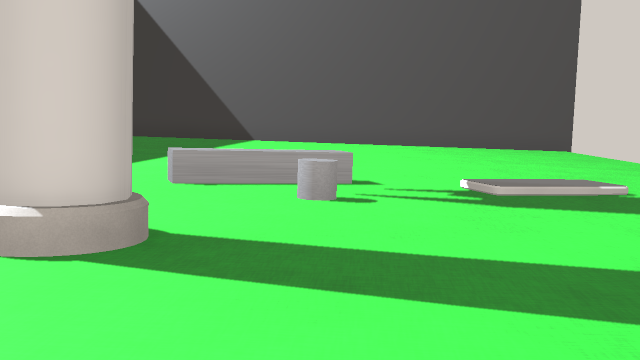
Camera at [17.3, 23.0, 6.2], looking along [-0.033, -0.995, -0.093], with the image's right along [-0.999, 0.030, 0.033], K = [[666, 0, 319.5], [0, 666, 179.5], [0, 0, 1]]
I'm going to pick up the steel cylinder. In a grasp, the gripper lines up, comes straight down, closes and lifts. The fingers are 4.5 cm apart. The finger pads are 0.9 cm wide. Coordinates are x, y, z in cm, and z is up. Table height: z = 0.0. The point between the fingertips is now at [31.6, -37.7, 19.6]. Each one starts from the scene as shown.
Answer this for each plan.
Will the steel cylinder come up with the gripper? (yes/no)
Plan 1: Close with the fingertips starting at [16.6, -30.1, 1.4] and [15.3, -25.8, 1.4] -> yes
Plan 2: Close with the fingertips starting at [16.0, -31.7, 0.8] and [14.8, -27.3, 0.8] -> no
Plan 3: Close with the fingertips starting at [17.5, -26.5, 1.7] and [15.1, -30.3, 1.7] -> yes
